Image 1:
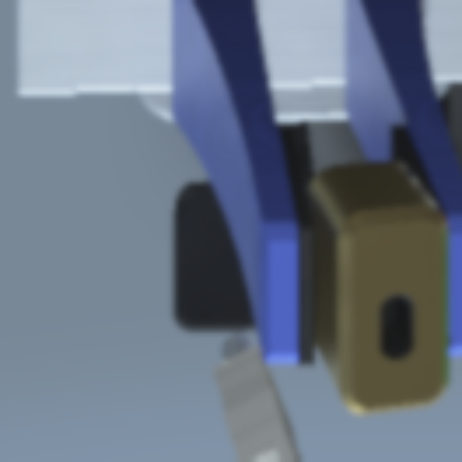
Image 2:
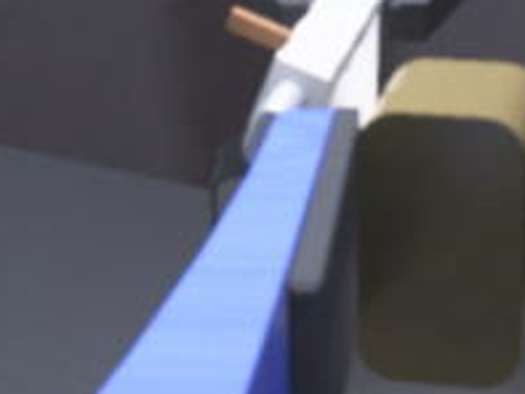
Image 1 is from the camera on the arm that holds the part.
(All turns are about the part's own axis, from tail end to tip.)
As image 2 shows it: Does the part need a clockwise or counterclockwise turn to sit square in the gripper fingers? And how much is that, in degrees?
Counterclockwise, 22°
